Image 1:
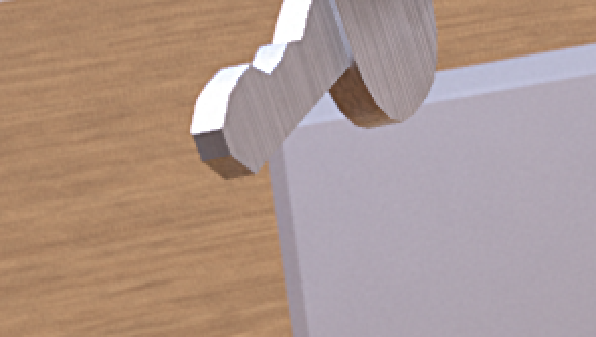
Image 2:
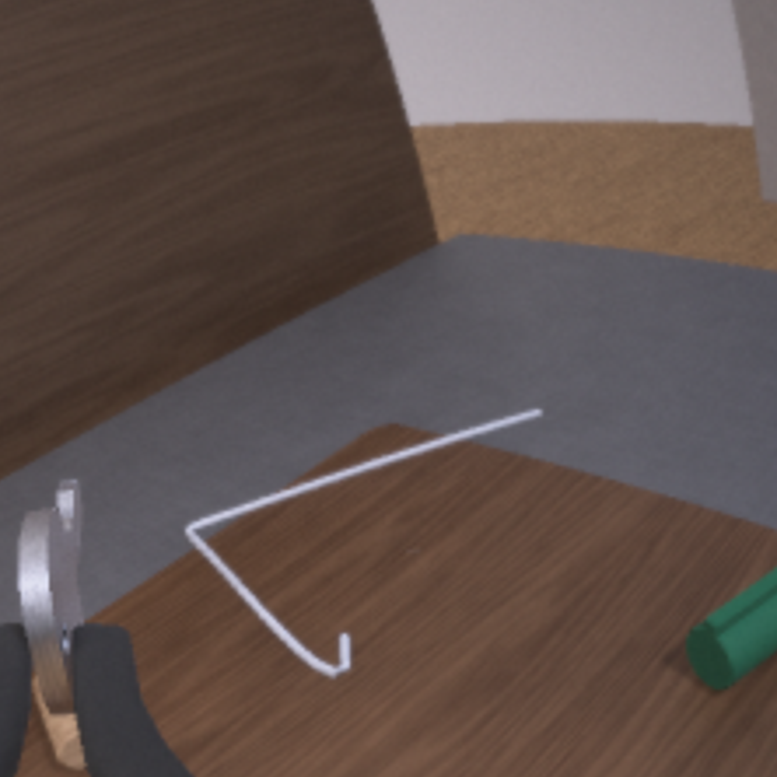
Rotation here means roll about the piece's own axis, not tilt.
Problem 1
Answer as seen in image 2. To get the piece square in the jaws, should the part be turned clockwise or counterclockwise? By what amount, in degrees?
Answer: Clockwise, 11°

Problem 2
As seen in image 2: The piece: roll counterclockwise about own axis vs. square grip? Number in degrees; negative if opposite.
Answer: +11
